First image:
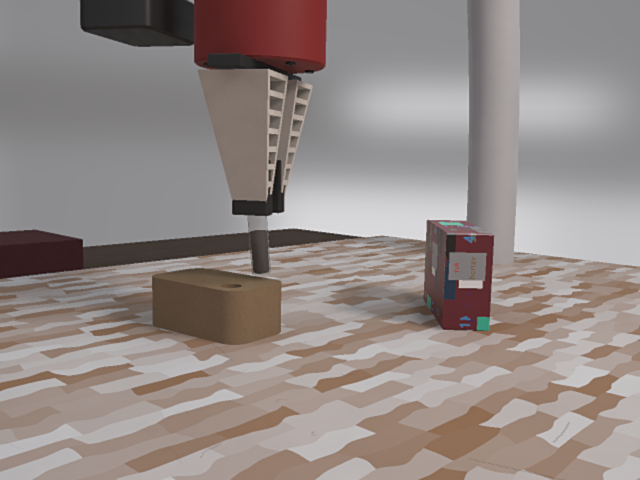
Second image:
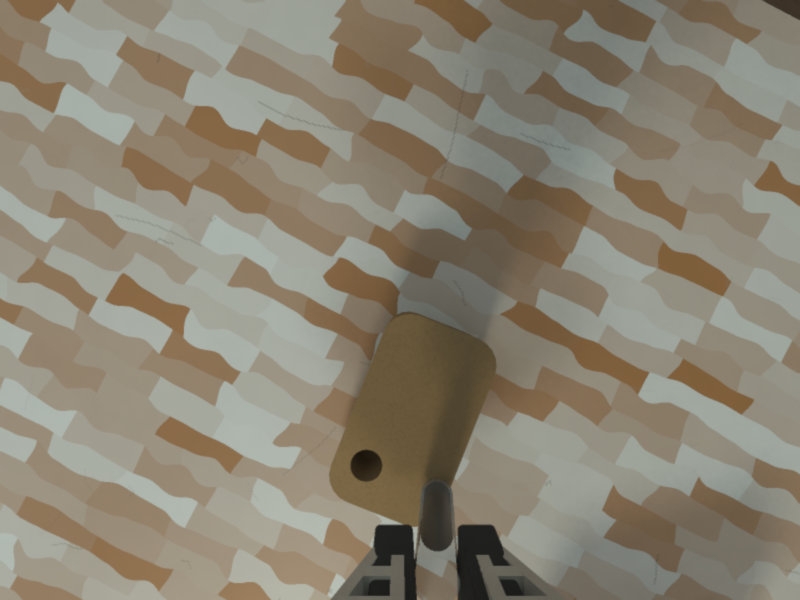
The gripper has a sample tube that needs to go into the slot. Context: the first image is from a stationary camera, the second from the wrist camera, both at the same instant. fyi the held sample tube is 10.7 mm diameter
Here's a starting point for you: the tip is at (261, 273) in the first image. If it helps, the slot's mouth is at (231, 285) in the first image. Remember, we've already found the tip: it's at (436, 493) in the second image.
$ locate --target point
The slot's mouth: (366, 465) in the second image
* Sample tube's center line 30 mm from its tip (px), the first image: (257, 220)
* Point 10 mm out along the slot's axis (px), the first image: (231, 267)
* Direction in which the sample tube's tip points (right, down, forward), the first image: [0.05, 0.98, 0.21]
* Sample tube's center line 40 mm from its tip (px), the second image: (436, 575)
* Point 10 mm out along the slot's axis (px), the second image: (363, 479)
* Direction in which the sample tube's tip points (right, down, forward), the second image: [0.11, 0.05, 0.99]
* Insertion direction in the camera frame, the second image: [0.00, 0.00, 1.00]
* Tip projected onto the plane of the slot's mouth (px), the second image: (435, 488)
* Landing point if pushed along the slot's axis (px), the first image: (261, 279)
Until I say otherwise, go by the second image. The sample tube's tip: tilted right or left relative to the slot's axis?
Right
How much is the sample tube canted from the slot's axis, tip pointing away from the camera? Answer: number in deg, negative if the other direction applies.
3
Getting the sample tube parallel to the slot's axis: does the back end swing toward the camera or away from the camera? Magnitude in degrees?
Away, 3°
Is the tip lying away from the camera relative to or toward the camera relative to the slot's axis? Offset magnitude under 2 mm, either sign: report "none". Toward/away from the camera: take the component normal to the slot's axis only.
Away
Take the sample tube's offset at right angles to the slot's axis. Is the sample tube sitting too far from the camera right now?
Yes
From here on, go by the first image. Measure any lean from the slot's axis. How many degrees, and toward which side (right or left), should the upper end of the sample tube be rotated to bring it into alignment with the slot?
5° to the right
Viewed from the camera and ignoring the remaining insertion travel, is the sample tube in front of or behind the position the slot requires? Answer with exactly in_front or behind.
behind
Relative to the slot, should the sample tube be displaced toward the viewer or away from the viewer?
Toward the viewer
